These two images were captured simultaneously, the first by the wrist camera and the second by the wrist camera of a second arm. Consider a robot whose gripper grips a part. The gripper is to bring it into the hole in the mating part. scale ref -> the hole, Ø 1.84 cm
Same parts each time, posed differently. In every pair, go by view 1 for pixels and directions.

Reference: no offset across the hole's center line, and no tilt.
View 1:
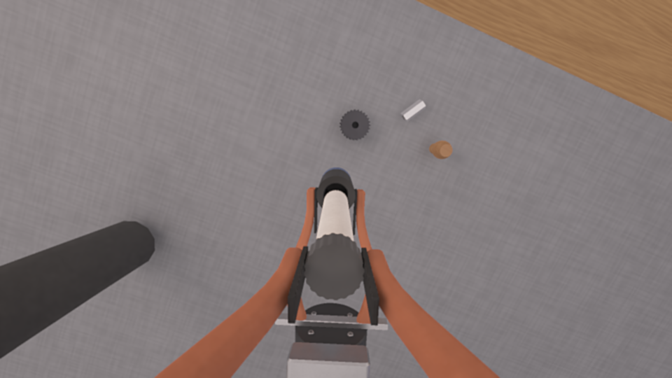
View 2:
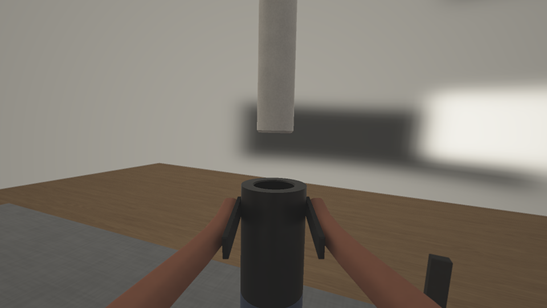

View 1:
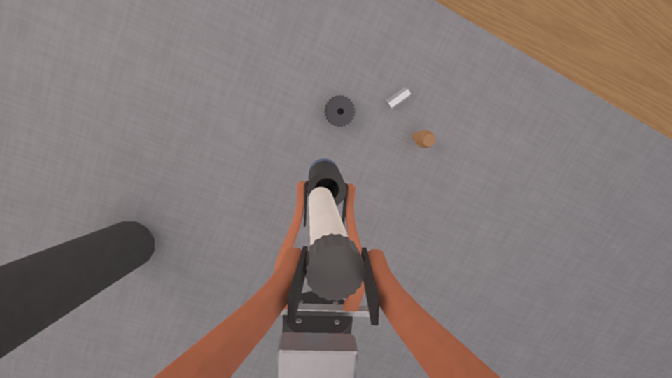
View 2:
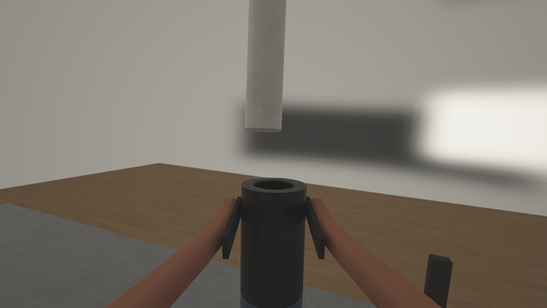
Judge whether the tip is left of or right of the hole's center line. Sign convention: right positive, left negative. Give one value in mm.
-5.4

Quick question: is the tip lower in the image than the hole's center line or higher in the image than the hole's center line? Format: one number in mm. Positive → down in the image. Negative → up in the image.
-0.5

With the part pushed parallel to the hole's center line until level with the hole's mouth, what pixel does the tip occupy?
(320, 189)

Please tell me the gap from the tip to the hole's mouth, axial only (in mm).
24.0
